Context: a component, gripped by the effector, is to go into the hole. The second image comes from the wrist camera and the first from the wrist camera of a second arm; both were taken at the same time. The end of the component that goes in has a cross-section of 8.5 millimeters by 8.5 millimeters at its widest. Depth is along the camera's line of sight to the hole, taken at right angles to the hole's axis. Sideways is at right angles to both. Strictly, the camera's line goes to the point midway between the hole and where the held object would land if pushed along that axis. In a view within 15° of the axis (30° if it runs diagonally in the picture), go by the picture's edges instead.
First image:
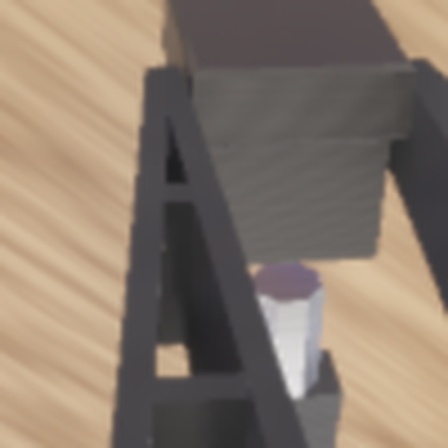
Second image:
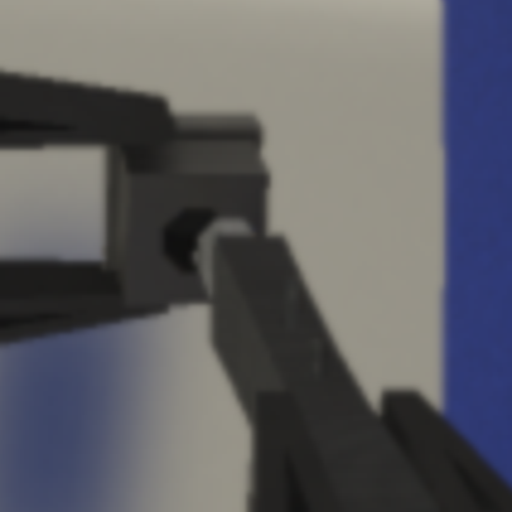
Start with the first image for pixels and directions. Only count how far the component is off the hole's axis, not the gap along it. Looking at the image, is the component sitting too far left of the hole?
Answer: No

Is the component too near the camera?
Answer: No

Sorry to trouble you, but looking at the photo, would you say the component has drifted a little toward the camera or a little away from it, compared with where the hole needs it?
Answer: away
